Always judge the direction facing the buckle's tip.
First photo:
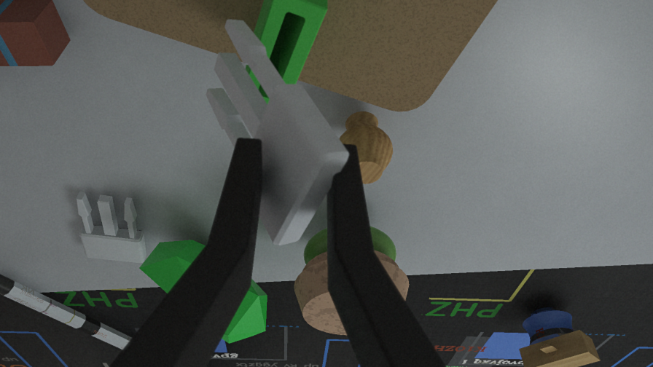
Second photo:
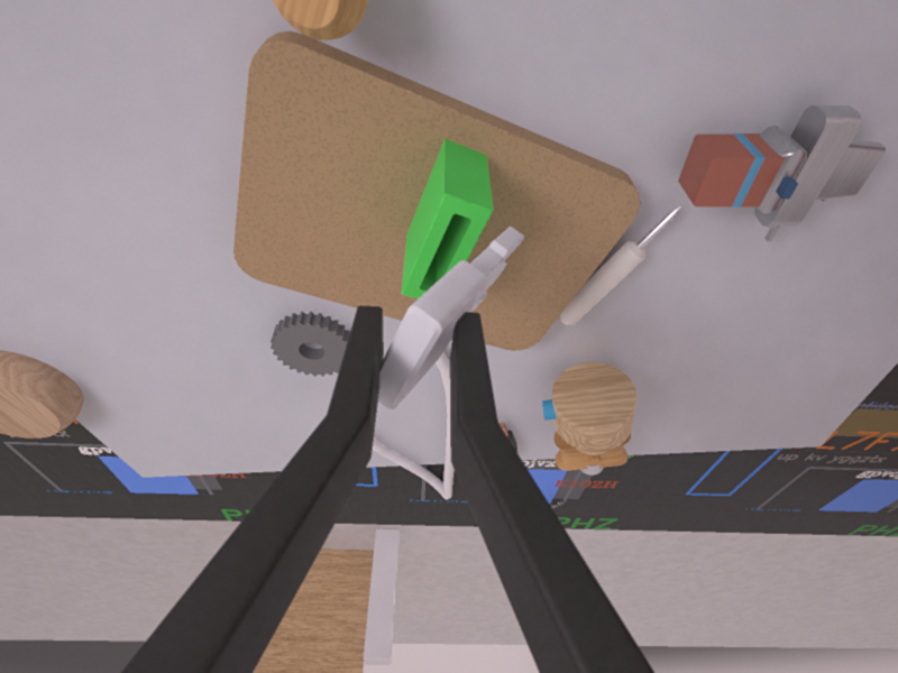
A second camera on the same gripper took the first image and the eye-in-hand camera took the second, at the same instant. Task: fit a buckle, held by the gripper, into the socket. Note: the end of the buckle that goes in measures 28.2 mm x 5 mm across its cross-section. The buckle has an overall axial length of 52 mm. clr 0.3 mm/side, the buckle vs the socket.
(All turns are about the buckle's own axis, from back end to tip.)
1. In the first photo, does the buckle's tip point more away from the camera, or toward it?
away
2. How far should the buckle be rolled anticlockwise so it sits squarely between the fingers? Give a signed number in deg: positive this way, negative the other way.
-20
